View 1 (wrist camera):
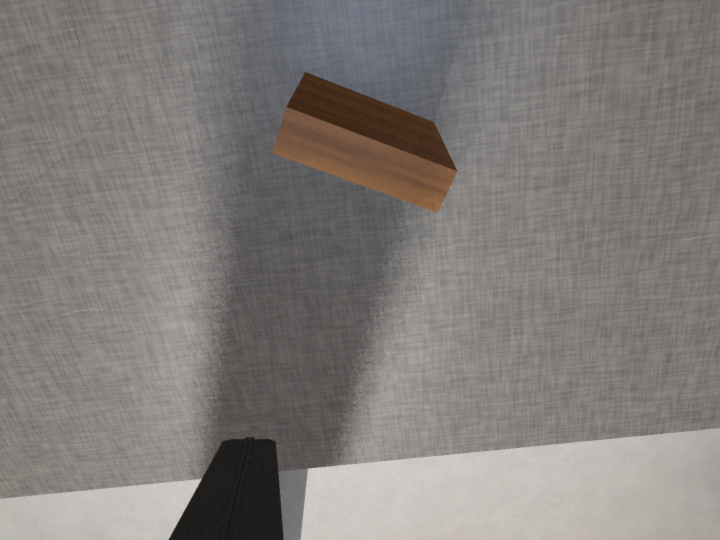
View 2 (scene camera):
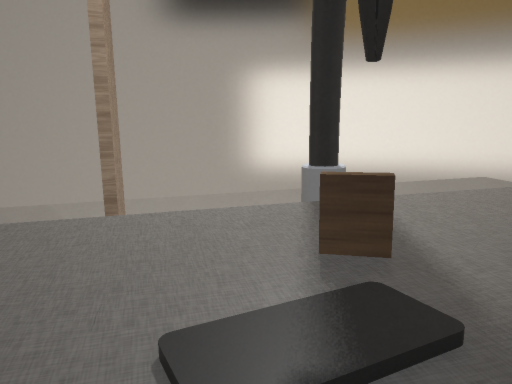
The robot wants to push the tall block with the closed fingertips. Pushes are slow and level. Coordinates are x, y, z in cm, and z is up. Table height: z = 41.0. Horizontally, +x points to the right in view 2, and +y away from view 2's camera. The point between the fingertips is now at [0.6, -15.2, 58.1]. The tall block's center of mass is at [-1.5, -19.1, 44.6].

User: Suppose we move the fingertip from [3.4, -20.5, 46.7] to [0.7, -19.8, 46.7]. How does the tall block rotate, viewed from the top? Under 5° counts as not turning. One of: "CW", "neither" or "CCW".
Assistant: neither
